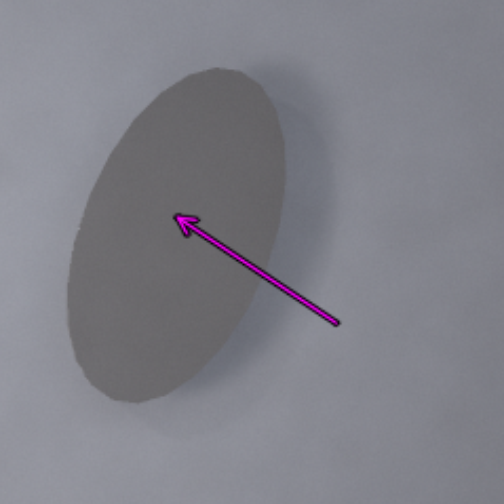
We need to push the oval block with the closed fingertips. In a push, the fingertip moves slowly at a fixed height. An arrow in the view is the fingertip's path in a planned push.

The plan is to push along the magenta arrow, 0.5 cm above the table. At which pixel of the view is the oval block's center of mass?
(174, 234)

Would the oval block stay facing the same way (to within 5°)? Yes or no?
No
